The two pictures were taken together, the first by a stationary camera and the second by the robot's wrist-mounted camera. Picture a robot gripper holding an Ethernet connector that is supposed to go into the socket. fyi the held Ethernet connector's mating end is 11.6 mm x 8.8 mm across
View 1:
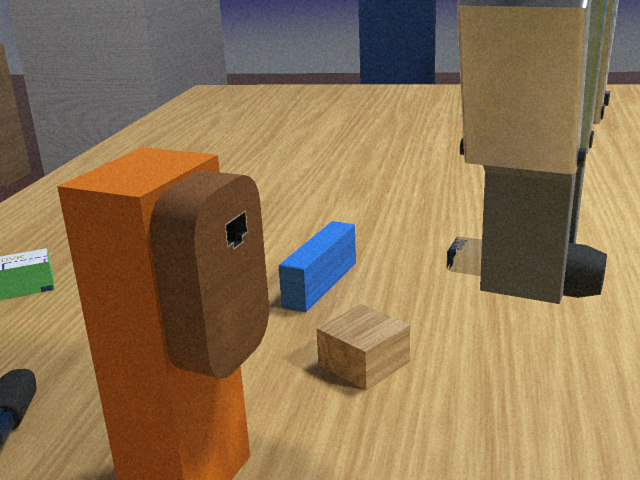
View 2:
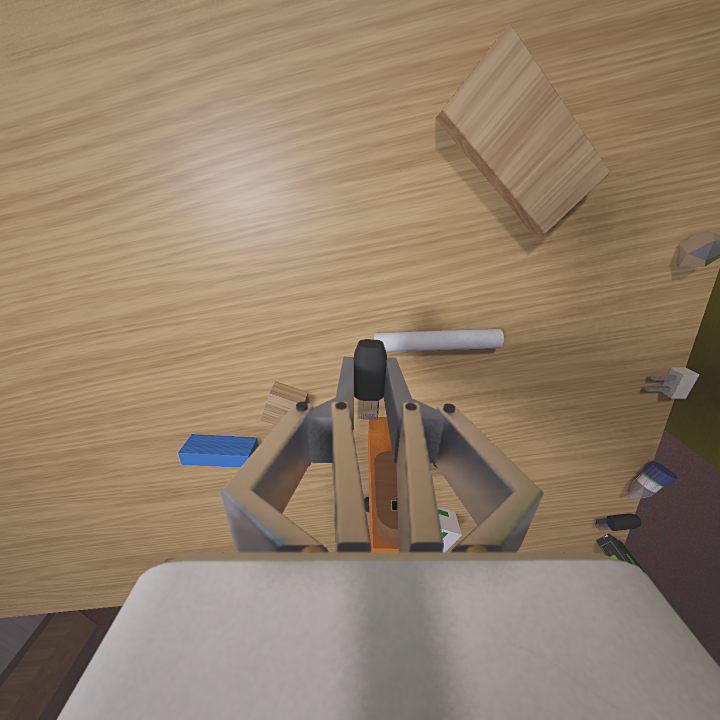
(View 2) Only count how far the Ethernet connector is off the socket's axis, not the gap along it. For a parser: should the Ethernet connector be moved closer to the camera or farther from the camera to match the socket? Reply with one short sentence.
It should be moved closer to the camera.
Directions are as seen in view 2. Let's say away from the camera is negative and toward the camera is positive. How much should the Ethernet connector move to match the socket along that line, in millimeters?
+6.1 mm
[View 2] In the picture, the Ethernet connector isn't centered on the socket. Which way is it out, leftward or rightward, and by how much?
Leftward, 25.3 mm
